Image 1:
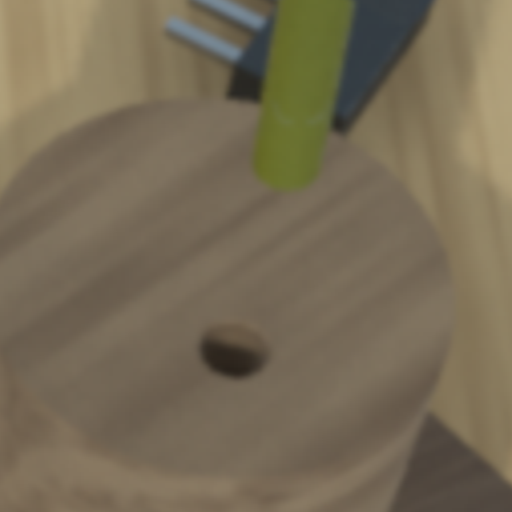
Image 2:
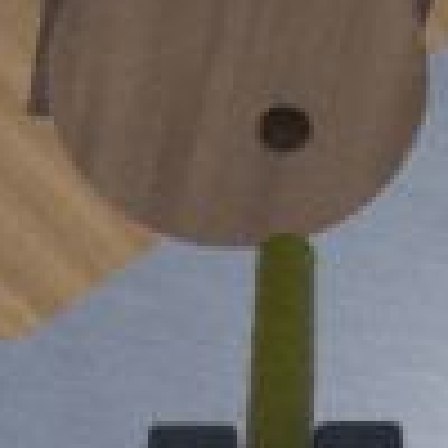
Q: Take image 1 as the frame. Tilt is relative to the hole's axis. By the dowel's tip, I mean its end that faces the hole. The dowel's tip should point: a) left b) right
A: a
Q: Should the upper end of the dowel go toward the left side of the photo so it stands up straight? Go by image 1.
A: No
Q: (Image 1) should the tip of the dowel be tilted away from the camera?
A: no
